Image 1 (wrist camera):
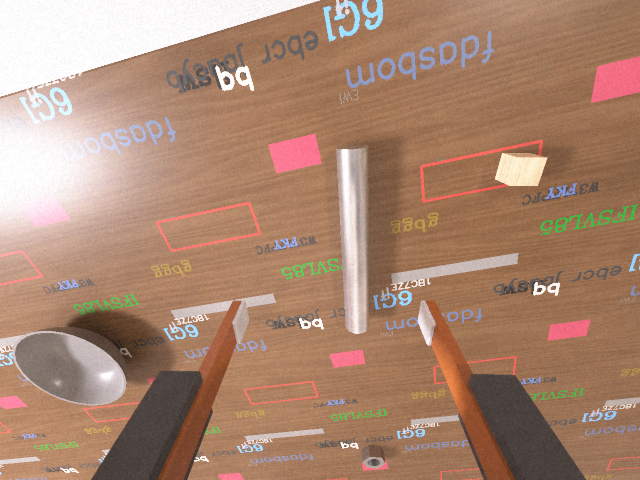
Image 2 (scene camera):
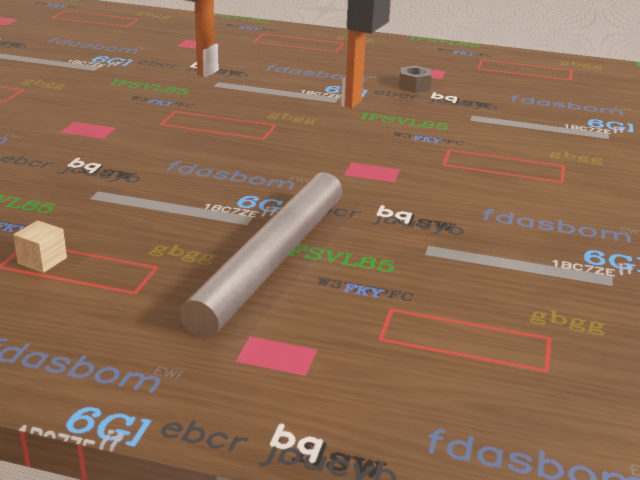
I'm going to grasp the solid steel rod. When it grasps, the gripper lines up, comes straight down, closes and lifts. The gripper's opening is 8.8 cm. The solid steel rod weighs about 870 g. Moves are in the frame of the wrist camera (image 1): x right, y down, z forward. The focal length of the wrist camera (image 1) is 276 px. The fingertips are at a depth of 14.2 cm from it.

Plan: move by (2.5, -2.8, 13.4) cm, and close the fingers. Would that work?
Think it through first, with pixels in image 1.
Open fingertips: (307, 248) and (396, 248)
Their height above the table: 1.1 cm
Way in: clear.
The fingers overlap it by 1.6 cm from their tips.
Width at the pads: 2.7 cm
Once gripped, the pads press on it head-on.
Weight: about 870 g
Center of mass: (355, 250), 0.1 cm horizontally from the middle of where it's gripped
The pads can hold that.
Answer: Yes.

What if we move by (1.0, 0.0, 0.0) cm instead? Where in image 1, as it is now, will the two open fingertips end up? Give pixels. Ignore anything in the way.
(267, 309) and (439, 309)

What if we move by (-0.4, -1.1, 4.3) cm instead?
(258, 278) and (389, 277)
